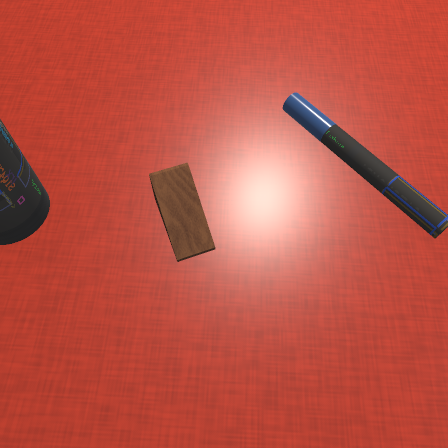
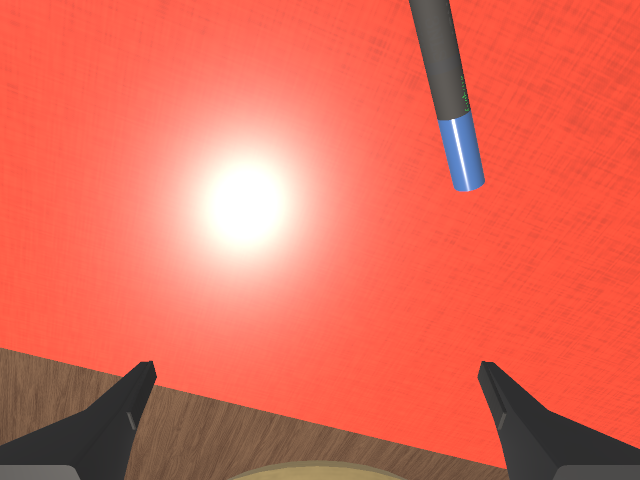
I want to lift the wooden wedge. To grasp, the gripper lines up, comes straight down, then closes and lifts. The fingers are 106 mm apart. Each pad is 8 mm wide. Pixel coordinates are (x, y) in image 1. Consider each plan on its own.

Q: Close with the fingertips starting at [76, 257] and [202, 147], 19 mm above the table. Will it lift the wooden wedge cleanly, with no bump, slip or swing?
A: No

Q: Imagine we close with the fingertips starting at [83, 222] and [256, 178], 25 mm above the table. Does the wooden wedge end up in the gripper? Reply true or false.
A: false

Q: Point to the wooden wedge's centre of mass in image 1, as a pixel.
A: [179, 207]
